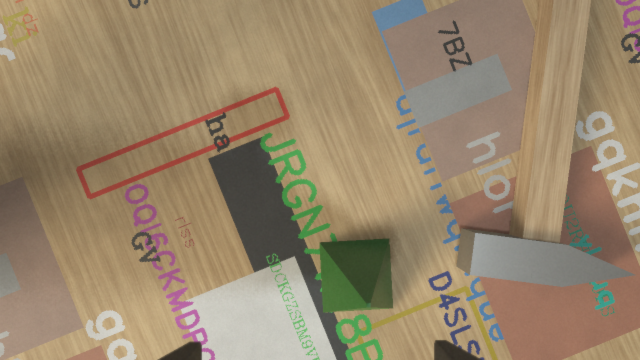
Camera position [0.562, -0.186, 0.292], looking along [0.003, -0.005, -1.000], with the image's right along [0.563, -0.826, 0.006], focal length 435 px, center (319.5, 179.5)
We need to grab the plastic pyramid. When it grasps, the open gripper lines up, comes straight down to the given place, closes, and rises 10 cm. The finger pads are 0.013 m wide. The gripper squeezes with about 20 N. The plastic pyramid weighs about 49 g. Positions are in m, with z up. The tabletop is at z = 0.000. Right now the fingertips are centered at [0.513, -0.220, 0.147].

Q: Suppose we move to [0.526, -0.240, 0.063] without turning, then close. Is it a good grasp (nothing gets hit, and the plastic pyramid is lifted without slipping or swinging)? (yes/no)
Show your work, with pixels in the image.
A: Open fingertips: [289, 296] and [435, 295]
Their height above the table: 0.063 m
Way in: clear.
The fingers overlap it by 0.007 m from their tips.
Width at the pads: 0.006 m
Once gripped, the pads press on it about 20° from head-on.
Weight: about 49 g
Center of mass: [358, 281], 0.000 m horizontally from the middle of where it's gripped
The pads can hold that.
Answer: yes

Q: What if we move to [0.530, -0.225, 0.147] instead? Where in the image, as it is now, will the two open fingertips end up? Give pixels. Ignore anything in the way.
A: [243, 328] and [475, 327]

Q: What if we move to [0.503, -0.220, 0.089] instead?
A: [222, 327] and [388, 326]

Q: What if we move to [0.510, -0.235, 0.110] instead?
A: [250, 351] and [435, 350]
